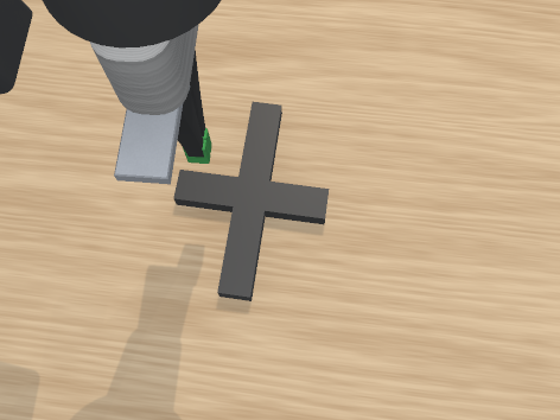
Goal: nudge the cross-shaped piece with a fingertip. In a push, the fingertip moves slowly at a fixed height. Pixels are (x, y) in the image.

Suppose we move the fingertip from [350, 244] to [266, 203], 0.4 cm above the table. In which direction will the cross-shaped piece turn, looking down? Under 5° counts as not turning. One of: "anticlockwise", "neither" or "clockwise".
anticlockwise
